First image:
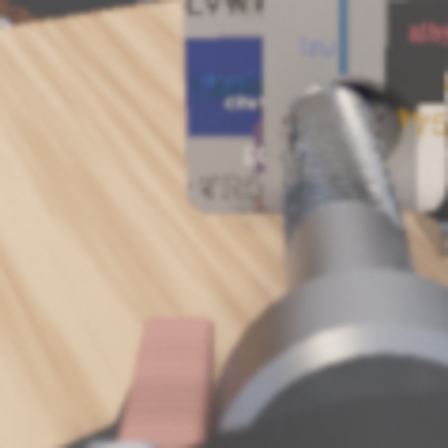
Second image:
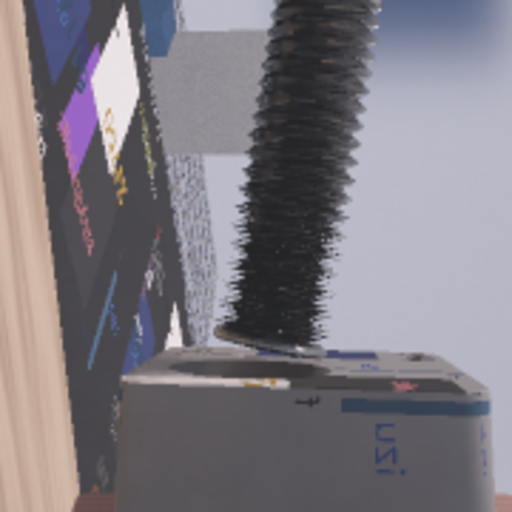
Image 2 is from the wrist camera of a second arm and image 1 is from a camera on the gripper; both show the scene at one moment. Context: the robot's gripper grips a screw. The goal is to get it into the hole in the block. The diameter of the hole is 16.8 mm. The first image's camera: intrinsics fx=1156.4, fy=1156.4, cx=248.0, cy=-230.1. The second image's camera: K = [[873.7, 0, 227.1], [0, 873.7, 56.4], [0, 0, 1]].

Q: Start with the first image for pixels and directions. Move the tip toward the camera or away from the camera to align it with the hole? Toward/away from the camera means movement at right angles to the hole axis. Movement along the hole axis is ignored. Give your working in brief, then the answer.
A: The first image: tip at (328, 130), hole at (354, 135)
The second image: tip at (268, 347), hole at (249, 368)
Let g be the gap along the axis, d the offset away from the first image's camera, and s the offset to the right in the first image
s ≈ -4.1 mm
In the first image it looks -1.5 mm out along the axis: 0.48 g + 0.87 d + 0.02 s = -1.5
In the second image it looks 2.7 mm out along the axis: 0.99 g - 0.01 d - 0.11 s = 2.7
Solving: g = 2.2 mm, d = -2.9 mm
Answer: Away

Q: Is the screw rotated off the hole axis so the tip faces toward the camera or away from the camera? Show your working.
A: If it were straight, the screw would be seen about 29° from end-on
It's seen about 19° from end-on
Its back end leans 29 - 19 = 10° toward the camera, so its tip points away from the camera
Answer: Away
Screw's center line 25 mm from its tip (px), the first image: (337, 188)
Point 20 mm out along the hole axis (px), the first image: (366, 202)
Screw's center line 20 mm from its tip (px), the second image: (294, 197)
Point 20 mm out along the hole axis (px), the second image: (251, 209)
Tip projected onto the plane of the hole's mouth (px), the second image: (268, 365)
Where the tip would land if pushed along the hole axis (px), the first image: (327, 123)
